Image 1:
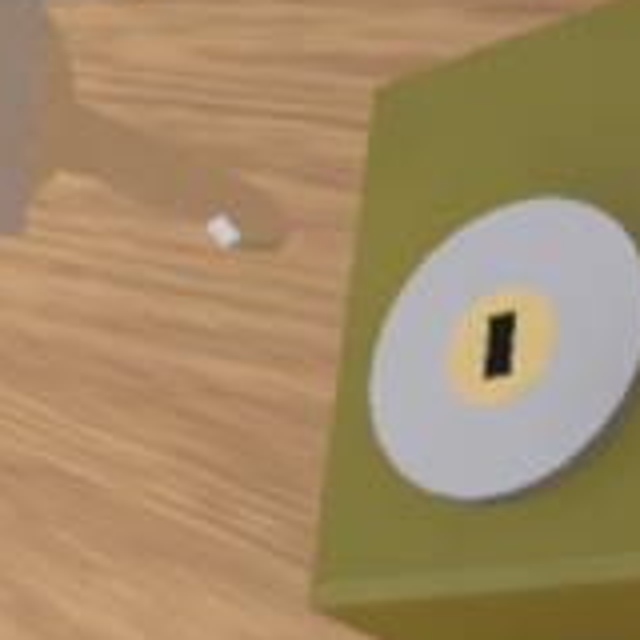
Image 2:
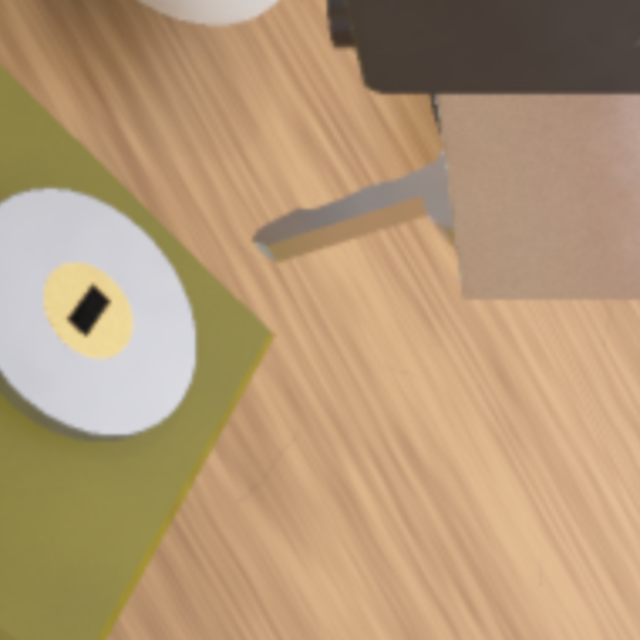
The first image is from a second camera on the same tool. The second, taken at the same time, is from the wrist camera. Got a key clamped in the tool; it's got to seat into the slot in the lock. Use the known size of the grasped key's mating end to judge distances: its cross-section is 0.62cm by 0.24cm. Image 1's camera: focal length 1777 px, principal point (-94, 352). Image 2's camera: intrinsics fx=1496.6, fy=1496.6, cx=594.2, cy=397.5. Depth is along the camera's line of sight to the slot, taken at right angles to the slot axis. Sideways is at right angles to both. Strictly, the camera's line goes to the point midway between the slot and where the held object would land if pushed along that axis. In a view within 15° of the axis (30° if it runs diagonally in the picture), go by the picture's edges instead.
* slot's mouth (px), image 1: (500, 345)
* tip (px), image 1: (282, 238)
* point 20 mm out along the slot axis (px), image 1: (364, 260)
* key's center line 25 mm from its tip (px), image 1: (48, 130)
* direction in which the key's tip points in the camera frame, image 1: [0.87, 0.35, 0.36]
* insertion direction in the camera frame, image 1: [0.78, 0.38, 0.50]
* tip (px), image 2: (260, 242)
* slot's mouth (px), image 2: (89, 310)
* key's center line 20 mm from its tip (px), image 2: (409, 194)
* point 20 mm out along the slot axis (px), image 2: (196, 246)
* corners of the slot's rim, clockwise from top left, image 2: (92, 282), (111, 301), (85, 338), (65, 319)
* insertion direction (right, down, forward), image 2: [-0.78, 0.32, 0.54]
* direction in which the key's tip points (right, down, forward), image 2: [-0.87, 0.20, 0.45]
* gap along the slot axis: 27.2 mm
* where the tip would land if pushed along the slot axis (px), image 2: (111, 329)
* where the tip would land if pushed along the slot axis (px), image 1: (469, 353)
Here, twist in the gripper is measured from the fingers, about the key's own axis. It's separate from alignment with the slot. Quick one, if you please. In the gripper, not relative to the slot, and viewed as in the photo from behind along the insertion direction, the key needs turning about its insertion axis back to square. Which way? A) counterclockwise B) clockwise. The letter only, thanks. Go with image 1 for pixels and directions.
A
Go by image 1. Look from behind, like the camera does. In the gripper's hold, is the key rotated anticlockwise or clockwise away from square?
It's rotated clockwise by 14 degrees.
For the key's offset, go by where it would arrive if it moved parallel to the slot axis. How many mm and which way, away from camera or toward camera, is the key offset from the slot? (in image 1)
2.7 mm away from the camera.
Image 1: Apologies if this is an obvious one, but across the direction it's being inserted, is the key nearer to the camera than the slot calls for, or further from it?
further
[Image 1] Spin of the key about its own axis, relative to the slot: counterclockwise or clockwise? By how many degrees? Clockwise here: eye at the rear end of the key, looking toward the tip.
counterclockwise, 3°
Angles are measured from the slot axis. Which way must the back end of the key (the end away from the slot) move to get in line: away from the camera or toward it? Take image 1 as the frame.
Toward it
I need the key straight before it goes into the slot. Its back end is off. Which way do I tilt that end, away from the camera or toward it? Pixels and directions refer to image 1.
Toward the camera.
